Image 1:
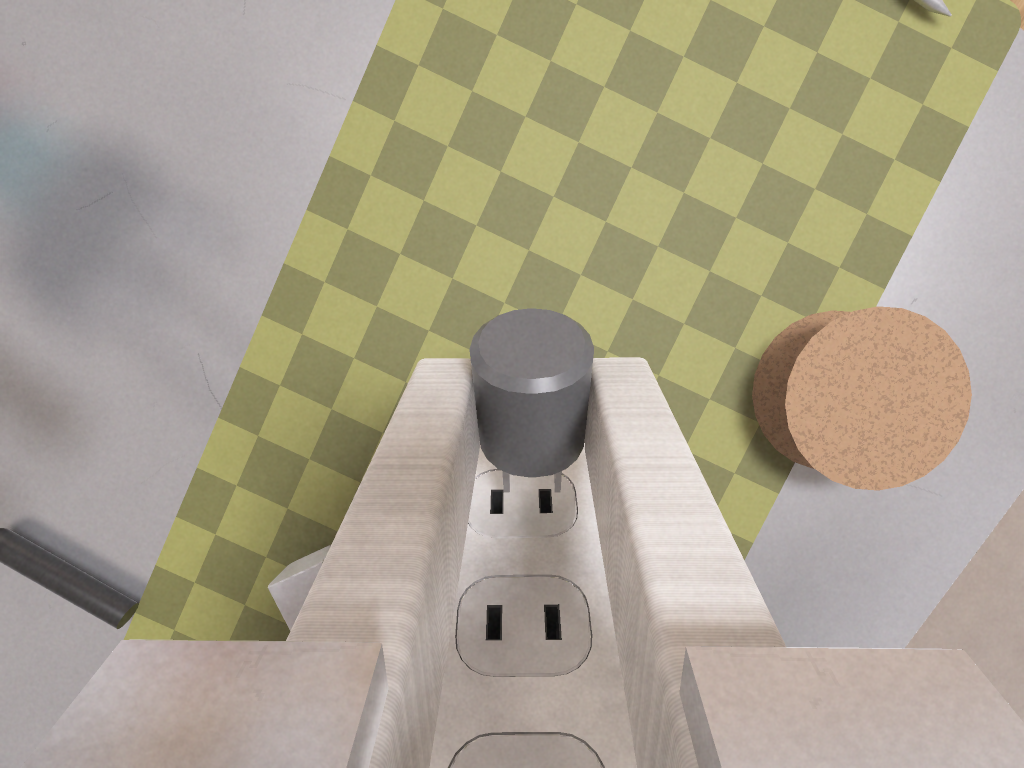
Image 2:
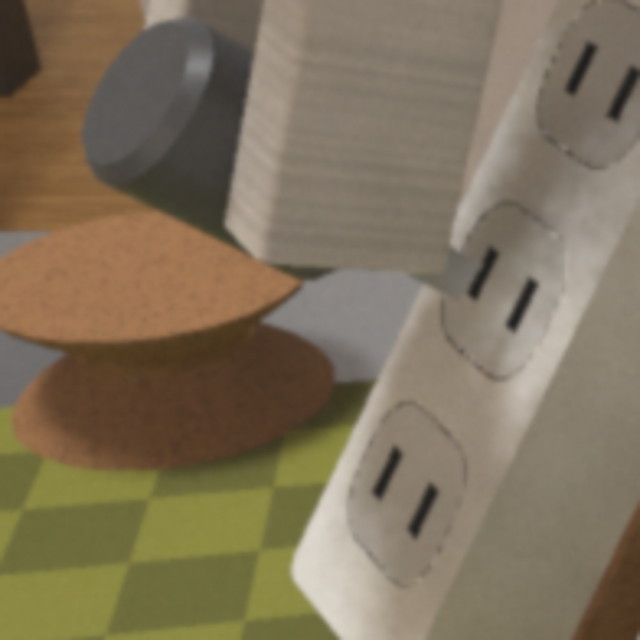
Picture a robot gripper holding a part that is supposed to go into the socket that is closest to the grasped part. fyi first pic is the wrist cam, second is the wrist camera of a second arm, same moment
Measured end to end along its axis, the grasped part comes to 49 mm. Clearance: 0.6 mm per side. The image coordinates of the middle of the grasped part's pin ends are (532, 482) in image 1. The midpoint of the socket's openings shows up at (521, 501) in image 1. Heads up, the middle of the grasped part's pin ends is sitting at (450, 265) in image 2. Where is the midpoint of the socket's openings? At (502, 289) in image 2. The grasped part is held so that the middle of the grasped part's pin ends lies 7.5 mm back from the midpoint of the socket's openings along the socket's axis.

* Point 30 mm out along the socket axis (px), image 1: (520, 415)
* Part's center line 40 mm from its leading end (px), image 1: (531, 374)
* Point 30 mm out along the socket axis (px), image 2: (311, 224)
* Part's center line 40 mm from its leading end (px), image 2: (201, 128)
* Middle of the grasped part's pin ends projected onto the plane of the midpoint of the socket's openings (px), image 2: (494, 280)
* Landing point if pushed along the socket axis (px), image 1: (531, 501)
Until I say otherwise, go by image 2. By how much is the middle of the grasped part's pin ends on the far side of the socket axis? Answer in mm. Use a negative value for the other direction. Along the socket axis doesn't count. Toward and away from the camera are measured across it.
2.7
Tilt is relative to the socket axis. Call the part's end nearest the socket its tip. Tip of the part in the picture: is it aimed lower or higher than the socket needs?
lower
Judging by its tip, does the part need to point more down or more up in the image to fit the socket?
up
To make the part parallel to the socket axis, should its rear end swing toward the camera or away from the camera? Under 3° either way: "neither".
neither
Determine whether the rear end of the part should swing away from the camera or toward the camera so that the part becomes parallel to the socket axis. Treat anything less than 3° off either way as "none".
none
